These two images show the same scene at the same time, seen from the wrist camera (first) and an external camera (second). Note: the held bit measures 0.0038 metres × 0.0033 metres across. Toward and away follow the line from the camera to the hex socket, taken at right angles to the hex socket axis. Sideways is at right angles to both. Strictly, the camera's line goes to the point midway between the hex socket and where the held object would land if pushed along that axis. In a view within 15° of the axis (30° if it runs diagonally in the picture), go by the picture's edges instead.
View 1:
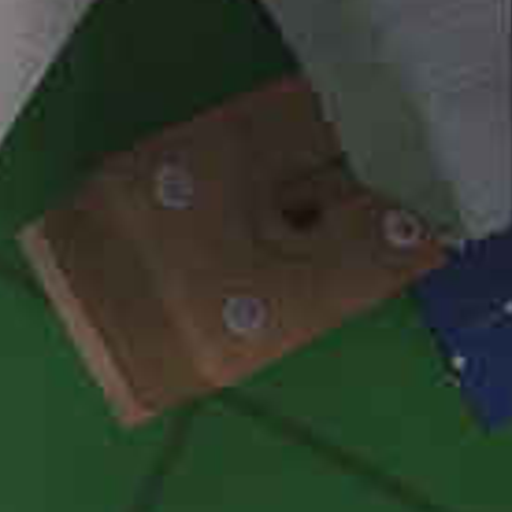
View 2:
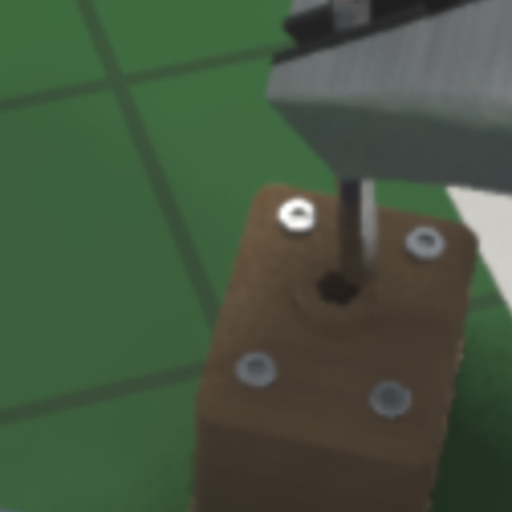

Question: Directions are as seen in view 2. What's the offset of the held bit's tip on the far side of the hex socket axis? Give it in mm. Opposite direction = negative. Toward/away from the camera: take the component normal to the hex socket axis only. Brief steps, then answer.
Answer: View 2: tip at (358, 273), hex socket at (337, 286)
View 1: tip at (289, 195), hex socket at (304, 209)
Let g be the gap along the axis, d the offset away from view 2's camera, and s the offset to the right in view 2
s ≈ 2.0 mm
In view 2 it looks 1.6 mm out along the axis: 0.58 g + 0.82 d - 0.01 s = 1.6
In view 1 it looks -0.5 mm out along the axis: 0.5 g - 0.86 d - 0.07 s = -0.5
Solving: g = 1.2 mm, d = 1.1 mm
=> 1.1

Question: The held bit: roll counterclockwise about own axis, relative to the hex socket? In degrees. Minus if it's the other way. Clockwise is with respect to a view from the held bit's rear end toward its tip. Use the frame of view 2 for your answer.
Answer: 0

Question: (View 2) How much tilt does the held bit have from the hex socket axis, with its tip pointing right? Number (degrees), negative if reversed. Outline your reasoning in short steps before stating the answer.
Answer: Tip at (358, 273)
30 mm back along its center line: (351, 76)
If it were straight, that would be at (379, 85)
The difference has a component of 29.2 px left
At about 10.76 px/mm, that's 29.2 / 10.76 = 2.7 mm
Its rear end leans asin(2.7 / 30) = 5° that way, so its tip points right
=> 5

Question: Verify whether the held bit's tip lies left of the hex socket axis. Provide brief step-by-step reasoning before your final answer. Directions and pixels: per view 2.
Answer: Tip at (358, 273), hex socket at (337, 286)
Gap along the axis ≈ 1.3 mm
Pushed straight in, it lands at (357, 280)
Its miss has a component of 19.1 px right
Scale that way ≈ 9.78 px/mm
Offset = 19.1 / 9.78 = 2.0 mm
=> no
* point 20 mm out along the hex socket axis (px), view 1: (413, 151)
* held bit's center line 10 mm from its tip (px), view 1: (343, 176)
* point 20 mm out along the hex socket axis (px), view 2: (349, 166)
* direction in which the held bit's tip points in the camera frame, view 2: [0.06, 0.71, 0.70]
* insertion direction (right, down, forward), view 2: [-0.02, 0.68, 0.73]
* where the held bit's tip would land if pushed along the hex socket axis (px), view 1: (284, 198)
